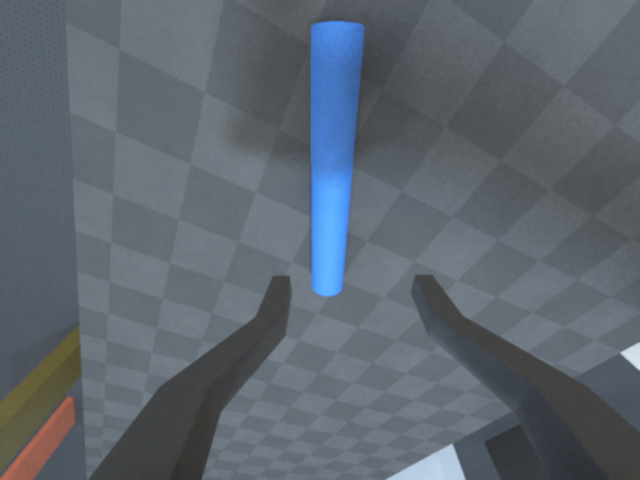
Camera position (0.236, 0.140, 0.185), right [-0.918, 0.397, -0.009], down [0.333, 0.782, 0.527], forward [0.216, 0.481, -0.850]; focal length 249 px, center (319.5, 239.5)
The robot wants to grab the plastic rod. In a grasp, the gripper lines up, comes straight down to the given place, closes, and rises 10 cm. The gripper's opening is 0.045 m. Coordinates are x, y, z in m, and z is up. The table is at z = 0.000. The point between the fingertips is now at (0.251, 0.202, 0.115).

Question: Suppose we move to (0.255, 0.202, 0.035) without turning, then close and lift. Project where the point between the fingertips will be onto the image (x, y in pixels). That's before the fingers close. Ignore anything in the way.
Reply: (332, 202)

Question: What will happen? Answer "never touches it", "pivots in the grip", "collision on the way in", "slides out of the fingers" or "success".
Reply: never touches it
